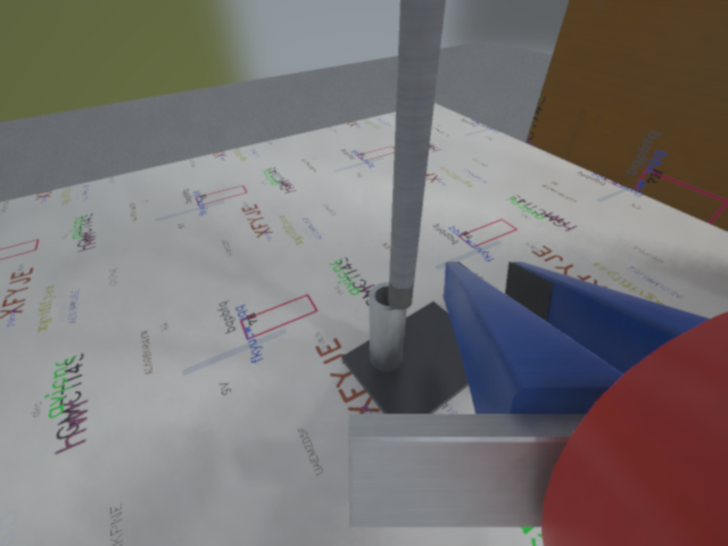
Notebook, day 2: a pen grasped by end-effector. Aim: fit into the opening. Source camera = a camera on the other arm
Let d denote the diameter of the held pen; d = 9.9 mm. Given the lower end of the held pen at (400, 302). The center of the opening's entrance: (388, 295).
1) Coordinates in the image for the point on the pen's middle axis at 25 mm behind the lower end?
(403, 257)

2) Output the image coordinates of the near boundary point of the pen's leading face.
(399, 309)

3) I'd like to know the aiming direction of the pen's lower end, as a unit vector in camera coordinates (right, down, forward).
[0.03, 0.71, 0.70]

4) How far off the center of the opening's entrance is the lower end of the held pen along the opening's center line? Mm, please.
0.2 mm

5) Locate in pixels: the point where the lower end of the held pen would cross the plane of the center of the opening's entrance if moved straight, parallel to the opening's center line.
(400, 303)

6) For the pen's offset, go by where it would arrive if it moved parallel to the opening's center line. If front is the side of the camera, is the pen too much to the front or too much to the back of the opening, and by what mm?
Too much to the front, 3.8 mm.

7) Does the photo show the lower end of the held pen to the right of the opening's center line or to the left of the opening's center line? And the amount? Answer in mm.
right, 5.2 mm

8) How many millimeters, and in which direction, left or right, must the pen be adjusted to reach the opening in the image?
5.2 mm, left
